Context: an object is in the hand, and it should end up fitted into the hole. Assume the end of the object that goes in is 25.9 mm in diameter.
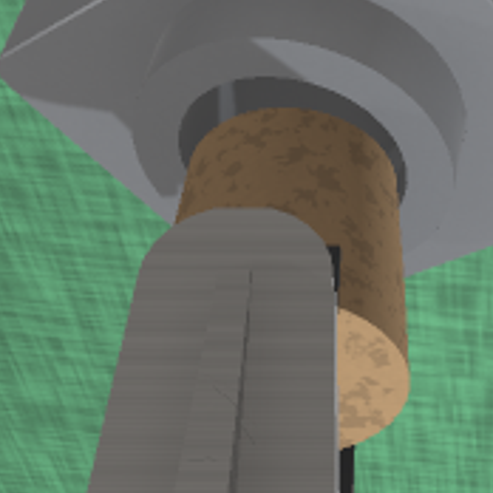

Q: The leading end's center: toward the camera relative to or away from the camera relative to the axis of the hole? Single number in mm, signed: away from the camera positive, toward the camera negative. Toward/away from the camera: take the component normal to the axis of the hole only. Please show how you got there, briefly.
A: Leading end at [293, 185], hole at [292, 164]
Gap along the axis ≈ 3.2 mm
Pushed straight in, it lands at [298, 164]
Its miss has a component of 1.4 px toward the camera
Scale that way ≈ 5.8 px/mm
Offset = 1.4 / 5.8 = 0.2 mm
=> -0.2
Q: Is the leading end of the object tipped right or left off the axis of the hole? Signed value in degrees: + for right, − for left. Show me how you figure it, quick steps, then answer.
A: Leading end at [293, 185]
10 mm back along its center line: [287, 250]
If it were straight, that would be at [274, 251]
The difference has a component of 12.5 px right
At about 9.15 px/mm, that's 12.5 / 9.15 = 1.4 mm
Its rear end leans asin(1.4 / 10) = 8° that way, so its leading end points left
=> -8
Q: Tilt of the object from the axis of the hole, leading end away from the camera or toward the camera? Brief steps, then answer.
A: If it were straight, the object would be seen about 49° from end-on
It's seen about 46° from end-on
Its rear end leans 49 - 46 = 3° toward the camera, so its leading end points away from the camera
=> Away
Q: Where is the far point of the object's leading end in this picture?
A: [274, 252]
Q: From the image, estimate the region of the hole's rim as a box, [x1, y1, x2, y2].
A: [179, 77, 407, 241]
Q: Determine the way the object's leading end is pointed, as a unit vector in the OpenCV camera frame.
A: [0.00, -0.80, 0.60]
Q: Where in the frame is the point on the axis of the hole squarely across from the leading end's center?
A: [286, 184]
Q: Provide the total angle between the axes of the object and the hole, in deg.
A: 9
